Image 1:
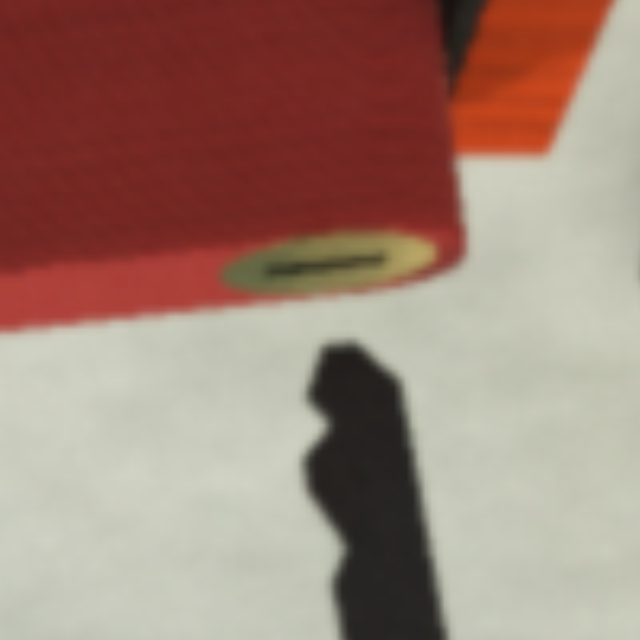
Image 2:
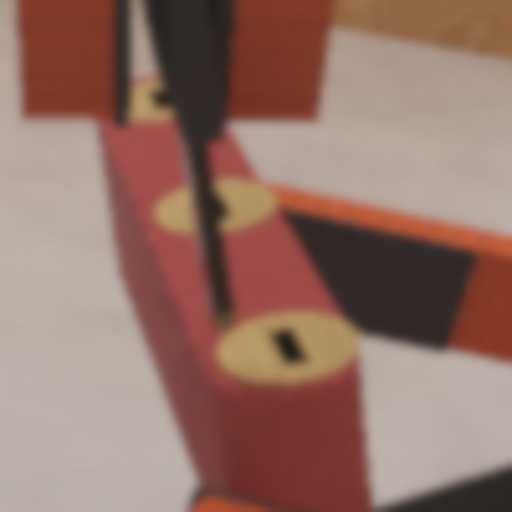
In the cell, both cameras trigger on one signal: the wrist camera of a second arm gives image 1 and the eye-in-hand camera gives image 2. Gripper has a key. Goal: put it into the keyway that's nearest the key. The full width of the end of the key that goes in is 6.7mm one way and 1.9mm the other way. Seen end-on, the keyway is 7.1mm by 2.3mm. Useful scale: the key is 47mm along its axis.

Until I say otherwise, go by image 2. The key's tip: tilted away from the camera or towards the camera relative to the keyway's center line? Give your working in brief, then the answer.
If it were straight, the key would be seen about 62° from end-on
It's seen about 59° from end-on
Its tail end leans 62 - 59 = 3° towards the camera, so its tip points away from the camera
So: Away
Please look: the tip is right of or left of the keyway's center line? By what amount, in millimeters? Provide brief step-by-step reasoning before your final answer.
Tip at [222, 324], keyway at [288, 346]
Gap along the axis ≈ 3.7 mm
Pushed straight in, it lands at [227, 359]
Its miss has a component of 62.4 px left
Scale that way ≈ 11.21 px/mm
Offset = 62.4 / 11.21 = 5.6 mm
So: 5.6 mm left
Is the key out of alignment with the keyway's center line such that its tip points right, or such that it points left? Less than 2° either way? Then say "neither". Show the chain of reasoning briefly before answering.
Tip at [222, 324]
20 mm back along its center line: [190, 123]
If it were straight, that would be at [196, 117]
The difference has a component of 6.4 px left
At about 11.94 px/mm, that's 6.4 / 11.94 = 0.5 mm
Its tail end leans asin(0.5 / 20) = 1° that way, so its tip points right
So: neither
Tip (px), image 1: [337, 345]
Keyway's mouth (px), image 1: [326, 264]
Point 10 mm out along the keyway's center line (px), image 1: [345, 426]
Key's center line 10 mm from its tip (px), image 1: [364, 503]
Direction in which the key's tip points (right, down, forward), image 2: [0.20, 0.84, 0.51]
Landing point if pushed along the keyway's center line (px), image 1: [330, 288]
